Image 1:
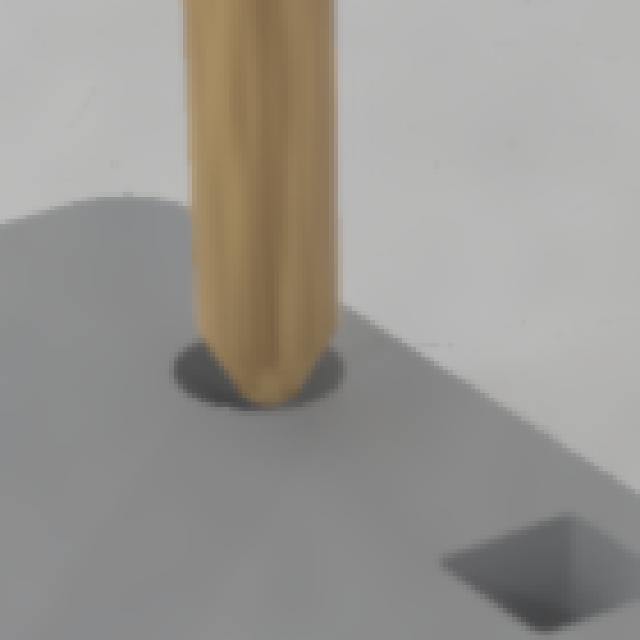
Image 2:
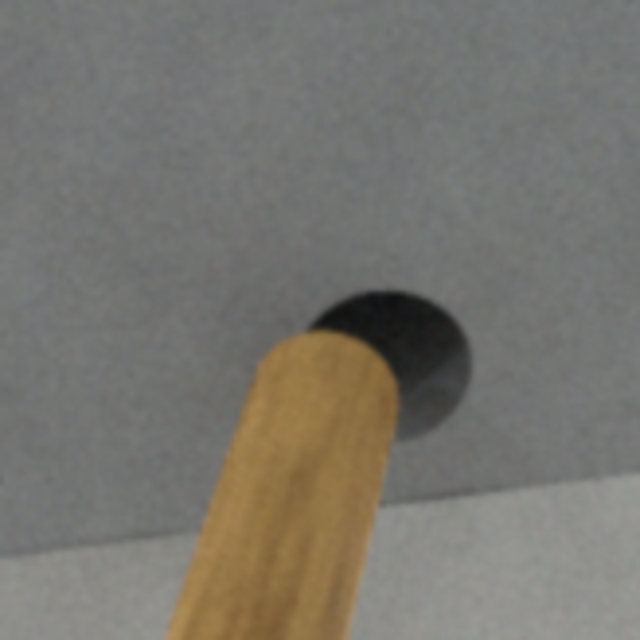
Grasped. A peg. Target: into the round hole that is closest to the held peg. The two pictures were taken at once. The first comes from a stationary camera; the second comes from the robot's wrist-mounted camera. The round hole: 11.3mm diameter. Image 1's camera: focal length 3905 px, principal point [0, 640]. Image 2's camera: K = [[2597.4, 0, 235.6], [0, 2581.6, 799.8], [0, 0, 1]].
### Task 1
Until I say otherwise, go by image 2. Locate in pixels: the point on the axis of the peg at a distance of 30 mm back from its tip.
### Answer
[270, 596]
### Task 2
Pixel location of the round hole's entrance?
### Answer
[383, 368]
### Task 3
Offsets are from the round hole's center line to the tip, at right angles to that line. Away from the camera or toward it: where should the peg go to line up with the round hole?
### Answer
Away from it
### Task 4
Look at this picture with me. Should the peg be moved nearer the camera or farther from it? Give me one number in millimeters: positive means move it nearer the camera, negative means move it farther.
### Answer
-0.9 mm
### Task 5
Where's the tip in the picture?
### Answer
[335, 363]
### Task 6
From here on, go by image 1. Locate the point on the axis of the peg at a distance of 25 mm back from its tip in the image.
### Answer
[260, 58]
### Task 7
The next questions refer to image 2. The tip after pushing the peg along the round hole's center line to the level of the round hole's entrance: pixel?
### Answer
[335, 359]
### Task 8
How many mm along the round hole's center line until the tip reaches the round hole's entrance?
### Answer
0.5 mm
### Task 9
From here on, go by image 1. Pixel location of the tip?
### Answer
[269, 385]
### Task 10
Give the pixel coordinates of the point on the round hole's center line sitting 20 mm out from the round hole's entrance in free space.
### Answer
[259, 87]
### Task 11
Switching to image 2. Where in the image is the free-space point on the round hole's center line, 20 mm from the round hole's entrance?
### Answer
[396, 545]
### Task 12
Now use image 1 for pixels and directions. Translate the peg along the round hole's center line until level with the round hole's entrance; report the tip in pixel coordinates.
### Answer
[269, 391]
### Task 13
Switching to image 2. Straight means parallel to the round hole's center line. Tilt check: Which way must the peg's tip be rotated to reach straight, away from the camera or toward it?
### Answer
The tip must be rotated 6° toward the camera.
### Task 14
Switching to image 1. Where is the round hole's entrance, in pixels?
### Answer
[258, 369]
